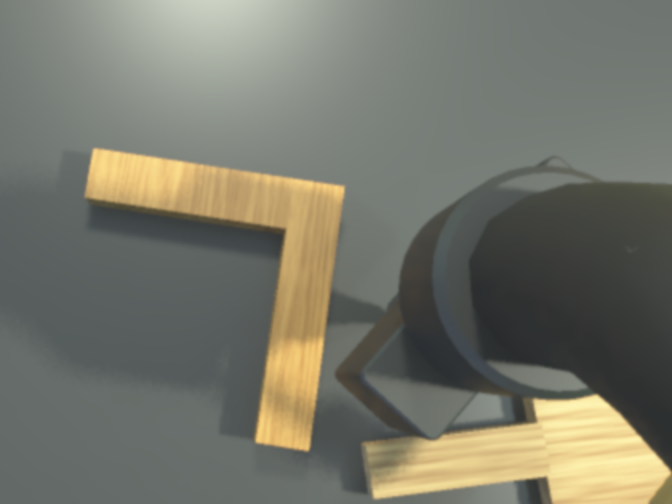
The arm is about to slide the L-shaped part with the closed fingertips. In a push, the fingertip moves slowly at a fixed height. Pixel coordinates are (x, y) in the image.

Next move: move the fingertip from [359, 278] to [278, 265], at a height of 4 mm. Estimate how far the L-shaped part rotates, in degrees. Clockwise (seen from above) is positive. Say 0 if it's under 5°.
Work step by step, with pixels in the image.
In the image, it goes mostly left.
The center of mass is at [250, 258].
The push's line passes through the center of mass.
Pushing left, through the center of mass, slides it with almost no turn.
Answer: 0
